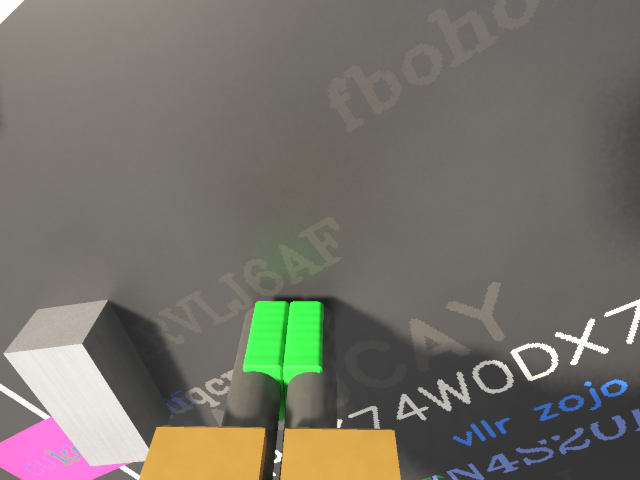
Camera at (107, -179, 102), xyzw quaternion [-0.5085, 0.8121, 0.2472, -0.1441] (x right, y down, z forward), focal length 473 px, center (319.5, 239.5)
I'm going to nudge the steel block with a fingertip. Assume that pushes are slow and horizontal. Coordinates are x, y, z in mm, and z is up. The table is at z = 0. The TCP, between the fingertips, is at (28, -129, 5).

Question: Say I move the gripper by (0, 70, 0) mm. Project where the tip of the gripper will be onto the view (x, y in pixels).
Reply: (97, 397)

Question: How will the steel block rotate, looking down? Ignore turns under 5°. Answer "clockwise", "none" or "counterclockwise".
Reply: clockwise

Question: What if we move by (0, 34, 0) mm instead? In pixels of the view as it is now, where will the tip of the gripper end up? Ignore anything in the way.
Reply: (190, 363)
